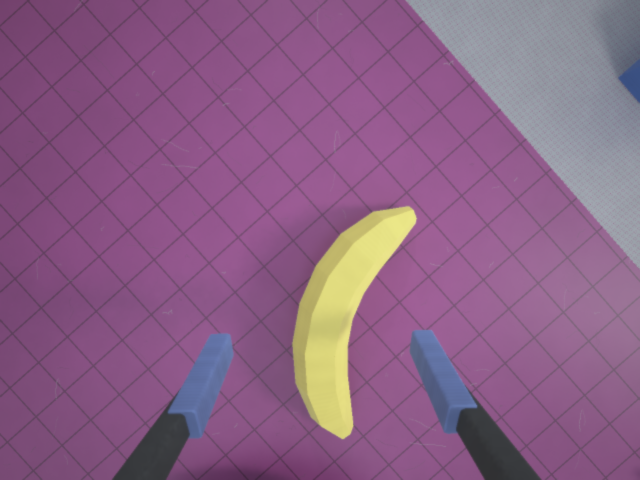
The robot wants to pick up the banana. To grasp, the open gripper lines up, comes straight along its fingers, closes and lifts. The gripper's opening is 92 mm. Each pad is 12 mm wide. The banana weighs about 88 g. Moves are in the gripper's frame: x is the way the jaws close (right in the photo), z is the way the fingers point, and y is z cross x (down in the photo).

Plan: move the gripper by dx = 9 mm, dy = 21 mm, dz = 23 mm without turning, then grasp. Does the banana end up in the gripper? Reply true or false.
true

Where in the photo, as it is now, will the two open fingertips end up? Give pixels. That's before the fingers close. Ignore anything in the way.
[262, 344] and [409, 341]

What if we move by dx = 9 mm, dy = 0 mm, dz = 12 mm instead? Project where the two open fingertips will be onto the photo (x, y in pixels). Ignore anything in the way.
[255, 328] and [419, 325]

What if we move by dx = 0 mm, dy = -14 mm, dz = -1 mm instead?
[228, 323] and [414, 320]

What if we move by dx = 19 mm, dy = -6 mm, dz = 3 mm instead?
[269, 330] and [446, 327]

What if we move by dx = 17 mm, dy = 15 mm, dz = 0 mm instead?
[268, 367] and [439, 363]

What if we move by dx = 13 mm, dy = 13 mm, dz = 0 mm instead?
[259, 363] and [432, 360]
